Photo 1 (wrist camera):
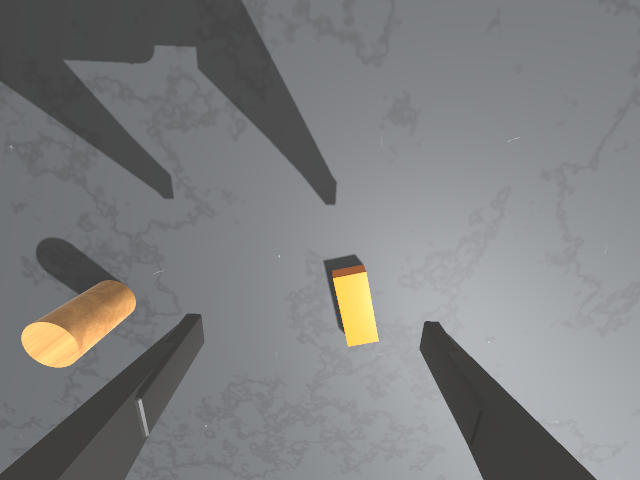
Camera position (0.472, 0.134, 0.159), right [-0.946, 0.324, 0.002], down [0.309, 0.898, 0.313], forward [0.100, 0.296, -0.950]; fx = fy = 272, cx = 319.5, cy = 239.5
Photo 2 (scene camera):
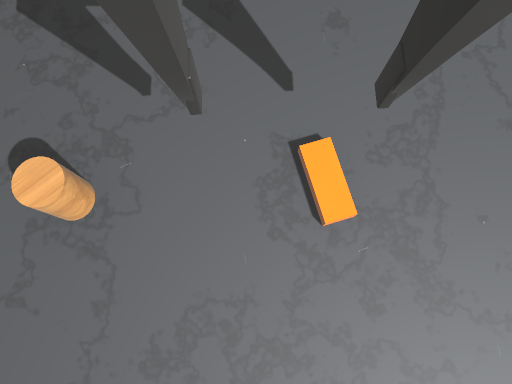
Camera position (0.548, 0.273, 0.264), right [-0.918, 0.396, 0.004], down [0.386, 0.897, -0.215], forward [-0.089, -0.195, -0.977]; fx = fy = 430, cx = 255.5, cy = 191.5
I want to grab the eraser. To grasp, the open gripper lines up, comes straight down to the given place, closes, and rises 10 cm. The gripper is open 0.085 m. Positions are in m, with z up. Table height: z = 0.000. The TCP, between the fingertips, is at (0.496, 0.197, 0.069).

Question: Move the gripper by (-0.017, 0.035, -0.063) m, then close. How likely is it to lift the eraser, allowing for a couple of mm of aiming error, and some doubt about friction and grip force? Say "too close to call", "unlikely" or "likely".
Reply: likely

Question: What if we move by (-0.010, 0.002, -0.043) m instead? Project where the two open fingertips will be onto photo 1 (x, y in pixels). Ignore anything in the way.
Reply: (253, 277) and (411, 282)

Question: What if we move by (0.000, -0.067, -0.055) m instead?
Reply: (187, 154) and (354, 161)

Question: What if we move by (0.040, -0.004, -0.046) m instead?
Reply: (169, 291) and (321, 296)
